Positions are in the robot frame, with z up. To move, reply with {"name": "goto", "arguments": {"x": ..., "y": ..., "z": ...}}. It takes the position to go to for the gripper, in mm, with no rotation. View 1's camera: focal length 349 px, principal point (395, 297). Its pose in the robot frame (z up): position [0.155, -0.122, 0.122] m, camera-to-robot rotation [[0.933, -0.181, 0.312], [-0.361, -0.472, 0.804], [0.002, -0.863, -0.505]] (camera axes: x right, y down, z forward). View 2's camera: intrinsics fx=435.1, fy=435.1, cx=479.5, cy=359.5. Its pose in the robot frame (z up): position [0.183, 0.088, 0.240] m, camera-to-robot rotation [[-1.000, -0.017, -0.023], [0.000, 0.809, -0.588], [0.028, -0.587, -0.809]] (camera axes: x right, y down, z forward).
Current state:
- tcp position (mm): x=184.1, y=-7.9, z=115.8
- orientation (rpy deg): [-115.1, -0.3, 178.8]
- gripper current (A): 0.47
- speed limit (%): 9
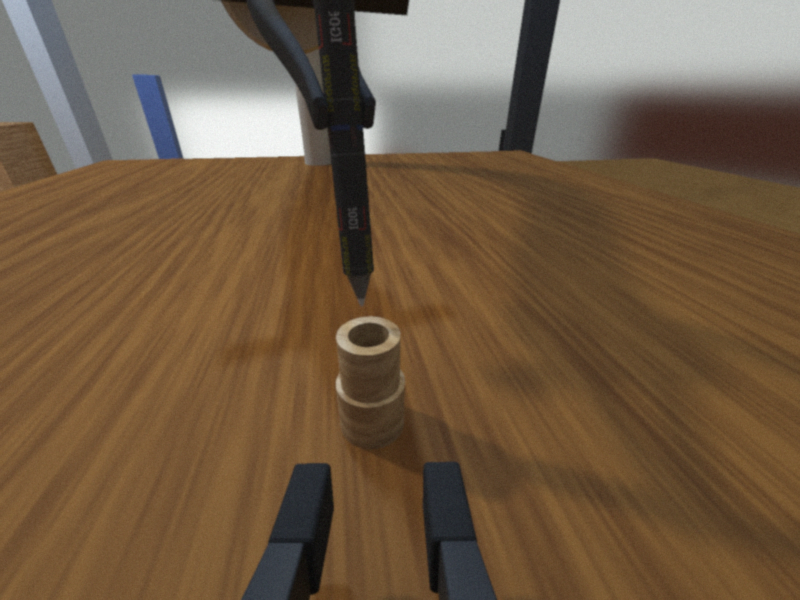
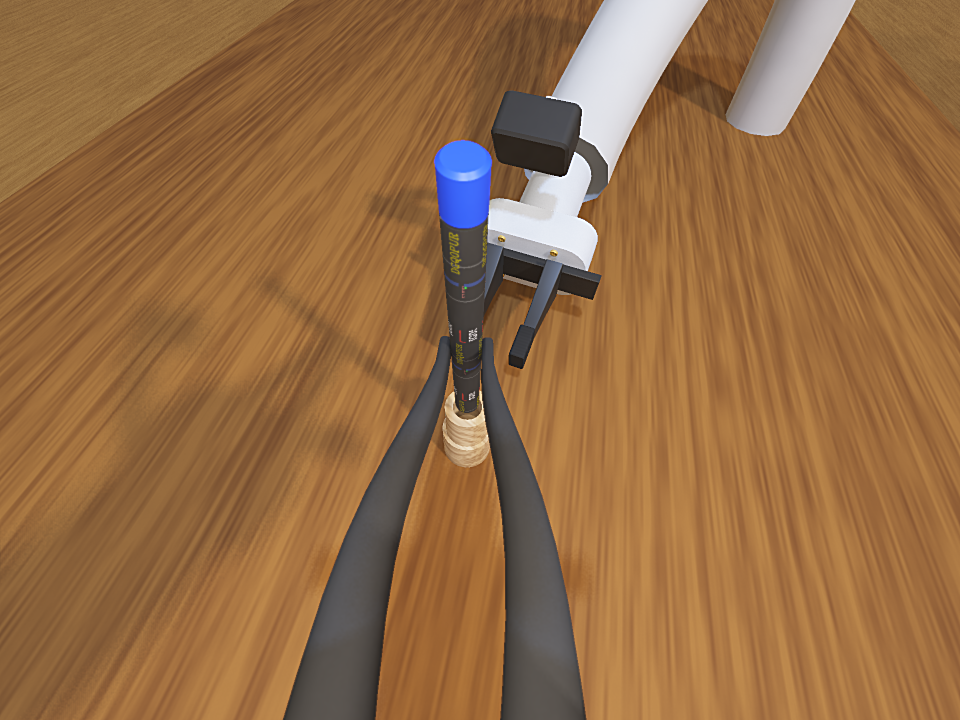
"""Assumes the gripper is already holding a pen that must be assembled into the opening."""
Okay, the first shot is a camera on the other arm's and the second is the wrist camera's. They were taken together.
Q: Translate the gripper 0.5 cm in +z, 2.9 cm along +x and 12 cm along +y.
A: {"name": "goto", "arguments": {"x": 213.1, "y": 112.1, "z": 120.8}}
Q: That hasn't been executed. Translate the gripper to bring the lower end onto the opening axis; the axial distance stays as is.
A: {"name": "goto", "arguments": {"x": 184.1, "y": -15.2, "z": 115.8}}
